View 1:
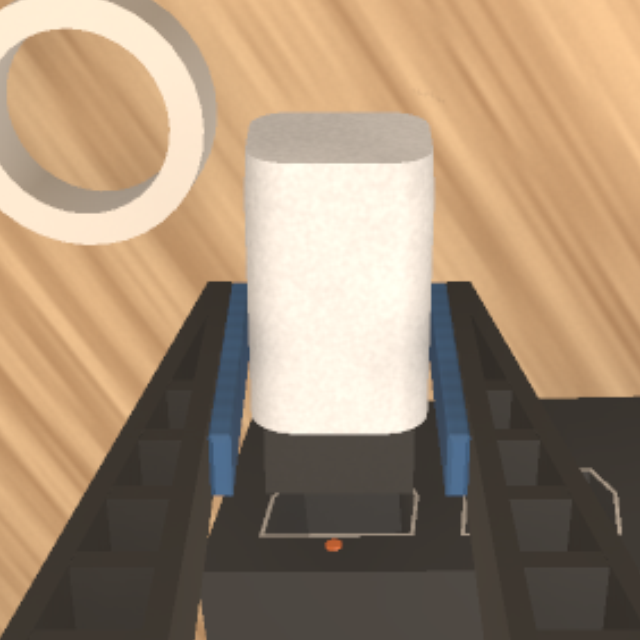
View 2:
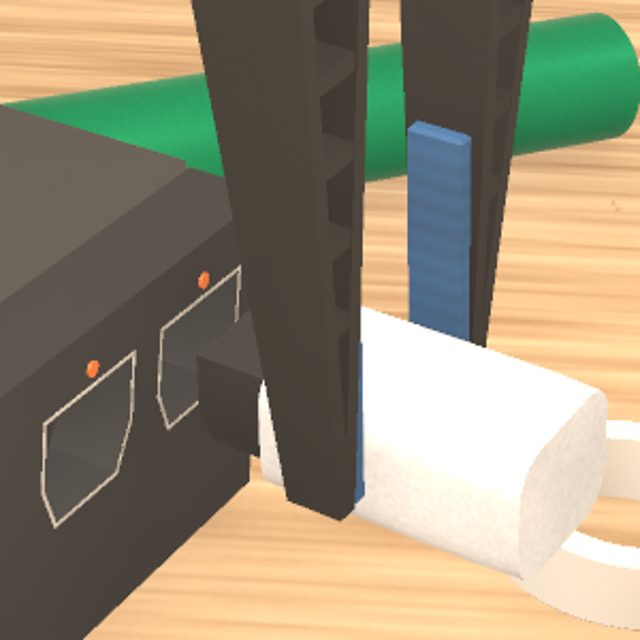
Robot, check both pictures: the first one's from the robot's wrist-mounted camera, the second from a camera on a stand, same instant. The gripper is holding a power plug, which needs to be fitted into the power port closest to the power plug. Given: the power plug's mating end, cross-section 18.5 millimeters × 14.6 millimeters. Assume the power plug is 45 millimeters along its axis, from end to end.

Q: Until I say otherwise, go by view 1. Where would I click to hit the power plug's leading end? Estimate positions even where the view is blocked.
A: (339, 463)

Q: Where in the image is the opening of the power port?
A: (343, 502)

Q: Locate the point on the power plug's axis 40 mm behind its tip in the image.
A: (339, 174)

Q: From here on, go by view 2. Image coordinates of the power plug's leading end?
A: (240, 366)

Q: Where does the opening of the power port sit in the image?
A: (198, 351)

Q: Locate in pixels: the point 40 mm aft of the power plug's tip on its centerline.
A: (527, 471)

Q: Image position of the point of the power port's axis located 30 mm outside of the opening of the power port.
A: (415, 425)

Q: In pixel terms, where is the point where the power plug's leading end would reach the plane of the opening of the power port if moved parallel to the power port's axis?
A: (198, 351)

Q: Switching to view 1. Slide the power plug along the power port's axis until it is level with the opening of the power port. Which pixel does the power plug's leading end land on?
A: (343, 502)

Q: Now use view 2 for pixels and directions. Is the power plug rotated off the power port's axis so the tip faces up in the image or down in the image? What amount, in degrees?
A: up, 1°

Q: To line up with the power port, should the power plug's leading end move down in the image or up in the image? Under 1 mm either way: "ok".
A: ok

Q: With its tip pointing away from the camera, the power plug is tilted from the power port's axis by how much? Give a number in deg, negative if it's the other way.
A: 5

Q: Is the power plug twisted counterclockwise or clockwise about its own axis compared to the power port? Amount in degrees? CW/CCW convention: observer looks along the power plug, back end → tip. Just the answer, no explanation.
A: counterclockwise, 7°

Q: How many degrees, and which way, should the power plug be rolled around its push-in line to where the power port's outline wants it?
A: 7° clockwise.

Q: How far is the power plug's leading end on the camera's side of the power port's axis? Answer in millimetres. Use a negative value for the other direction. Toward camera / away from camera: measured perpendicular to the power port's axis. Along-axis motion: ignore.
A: 0

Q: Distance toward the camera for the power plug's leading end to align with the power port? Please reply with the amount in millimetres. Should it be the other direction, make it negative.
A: 0
